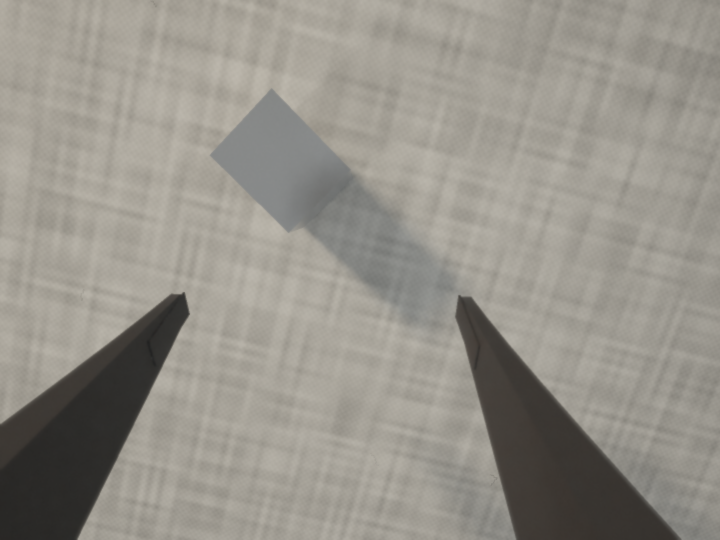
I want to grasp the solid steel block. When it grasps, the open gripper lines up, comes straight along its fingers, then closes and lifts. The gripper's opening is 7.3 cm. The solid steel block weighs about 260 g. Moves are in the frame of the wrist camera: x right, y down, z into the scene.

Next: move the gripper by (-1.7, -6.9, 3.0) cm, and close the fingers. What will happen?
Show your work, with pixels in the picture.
Open fingertips: (174, 95) and (386, 97)
Their height above the table: 1.8 cm
Way in: clear.
The fingers overlap it by 2.0 cm from their tips.
They meet a corner or a slope.
That's too steep for friction to hold.
Answer: It slips out as the fingers close.

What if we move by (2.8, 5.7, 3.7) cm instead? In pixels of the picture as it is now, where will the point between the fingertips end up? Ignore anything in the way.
(410, 453)
